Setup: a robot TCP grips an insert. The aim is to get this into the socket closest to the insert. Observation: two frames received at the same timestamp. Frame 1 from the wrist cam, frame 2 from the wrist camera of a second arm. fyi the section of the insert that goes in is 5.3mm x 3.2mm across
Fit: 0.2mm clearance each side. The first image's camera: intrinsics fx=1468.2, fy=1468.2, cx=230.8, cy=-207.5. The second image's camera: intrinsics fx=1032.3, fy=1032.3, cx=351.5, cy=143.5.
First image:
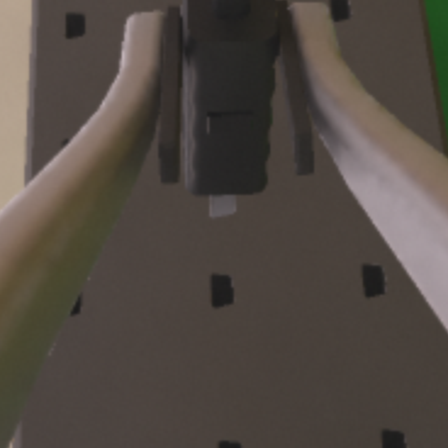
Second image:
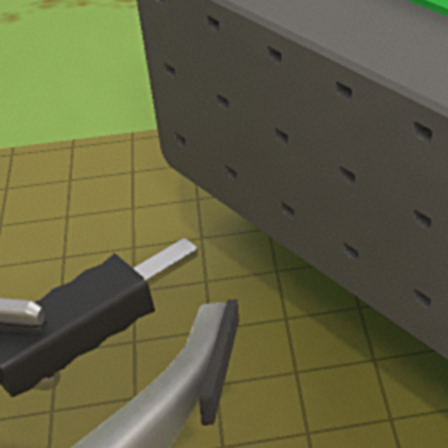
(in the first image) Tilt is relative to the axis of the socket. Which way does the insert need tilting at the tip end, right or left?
Right
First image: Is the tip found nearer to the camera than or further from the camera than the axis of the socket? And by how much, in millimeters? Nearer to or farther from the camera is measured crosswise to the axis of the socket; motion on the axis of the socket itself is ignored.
nearer, 6.0 mm
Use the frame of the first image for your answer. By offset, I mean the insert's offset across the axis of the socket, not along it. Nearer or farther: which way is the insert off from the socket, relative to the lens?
Nearer
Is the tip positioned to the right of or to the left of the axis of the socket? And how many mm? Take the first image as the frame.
right, 1.1 mm
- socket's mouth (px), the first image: (222, 290)
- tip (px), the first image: (221, 199)
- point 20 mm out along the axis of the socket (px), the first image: (217, 234)
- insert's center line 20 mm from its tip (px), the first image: (224, 125)
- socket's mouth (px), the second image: (347, 175)
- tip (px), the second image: (191, 247)
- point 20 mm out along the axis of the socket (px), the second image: (285, 210)
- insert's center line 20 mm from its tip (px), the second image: (117, 292)
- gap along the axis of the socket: 43.3 mm
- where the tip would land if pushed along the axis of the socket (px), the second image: (331, 170)
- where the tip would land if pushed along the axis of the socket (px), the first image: (232, 326)
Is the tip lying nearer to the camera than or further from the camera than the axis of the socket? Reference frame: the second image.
further
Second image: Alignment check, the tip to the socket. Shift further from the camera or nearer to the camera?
nearer
